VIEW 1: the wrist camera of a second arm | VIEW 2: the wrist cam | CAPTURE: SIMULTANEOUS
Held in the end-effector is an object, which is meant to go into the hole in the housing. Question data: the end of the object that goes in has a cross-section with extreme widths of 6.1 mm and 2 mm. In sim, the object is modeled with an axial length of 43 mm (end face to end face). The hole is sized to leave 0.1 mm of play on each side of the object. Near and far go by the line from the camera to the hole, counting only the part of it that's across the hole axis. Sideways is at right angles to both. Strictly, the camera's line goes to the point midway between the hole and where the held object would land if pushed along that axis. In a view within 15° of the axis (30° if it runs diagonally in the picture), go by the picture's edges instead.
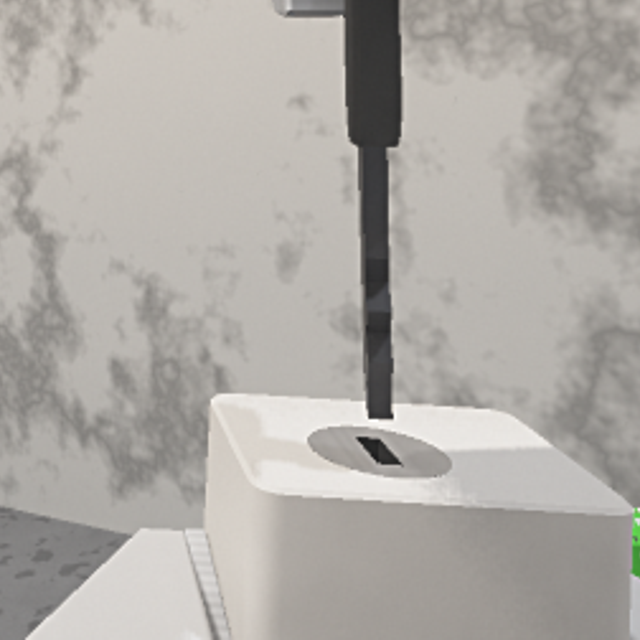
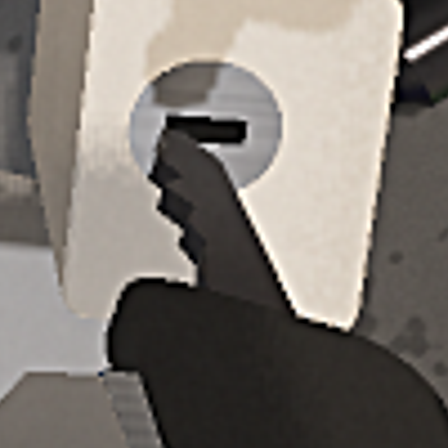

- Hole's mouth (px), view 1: (378, 451)
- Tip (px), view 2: (169, 141)
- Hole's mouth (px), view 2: (205, 129)
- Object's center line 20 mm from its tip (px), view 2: (239, 297)
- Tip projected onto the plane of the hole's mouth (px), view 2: (159, 111)
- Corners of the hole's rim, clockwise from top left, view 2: (166, 113), (247, 120), (244, 146), (163, 139)

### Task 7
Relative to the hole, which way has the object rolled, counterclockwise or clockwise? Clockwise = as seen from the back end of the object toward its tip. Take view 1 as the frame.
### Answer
Clockwise

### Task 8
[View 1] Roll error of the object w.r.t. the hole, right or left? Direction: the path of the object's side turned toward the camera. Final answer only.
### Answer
Left

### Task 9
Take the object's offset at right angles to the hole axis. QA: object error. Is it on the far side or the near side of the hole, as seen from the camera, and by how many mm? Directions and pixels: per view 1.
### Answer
Near side, 3.9 mm

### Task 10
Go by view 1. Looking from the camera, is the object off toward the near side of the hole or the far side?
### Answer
Near side
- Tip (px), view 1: (379, 416)
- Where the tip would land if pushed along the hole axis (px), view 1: (377, 466)
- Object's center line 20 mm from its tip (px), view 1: (372, 178)
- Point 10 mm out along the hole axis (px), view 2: (233, 205)
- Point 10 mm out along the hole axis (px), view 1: (383, 336)
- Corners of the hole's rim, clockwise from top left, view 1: (354, 437), (379, 438), (403, 466), (377, 464)
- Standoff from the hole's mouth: 4.2 mm

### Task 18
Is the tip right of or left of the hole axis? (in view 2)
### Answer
Left

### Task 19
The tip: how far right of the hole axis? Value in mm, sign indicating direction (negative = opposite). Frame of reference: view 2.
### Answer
-2.9
